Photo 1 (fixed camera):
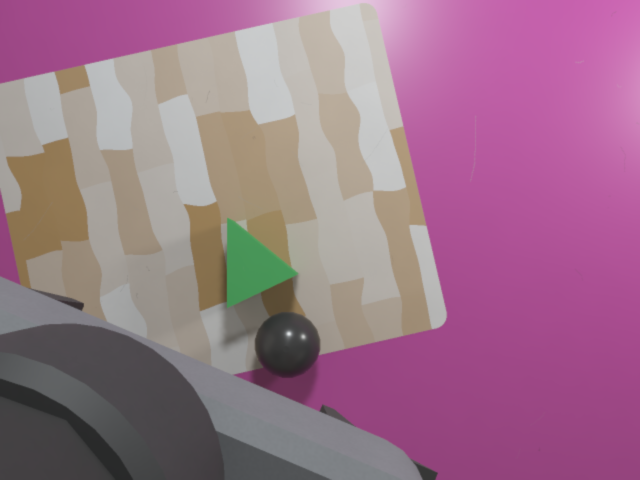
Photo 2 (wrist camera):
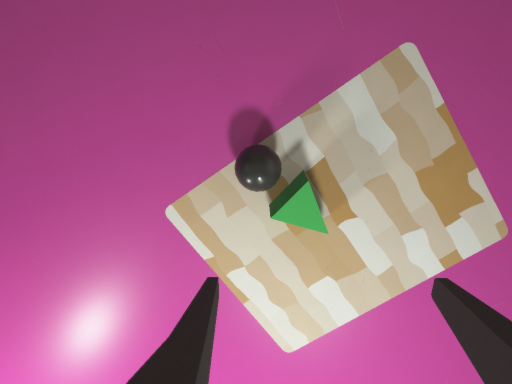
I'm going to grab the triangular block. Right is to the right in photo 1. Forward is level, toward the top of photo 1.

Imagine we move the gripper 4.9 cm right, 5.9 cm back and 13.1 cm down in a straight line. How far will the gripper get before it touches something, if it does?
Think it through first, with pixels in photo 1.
Path of the gripper's tip: (198, 366) to (314, 425)
Height above the table: 21.9 cm to 8.8 cm
Nothing is in the way.
Answer: All the way
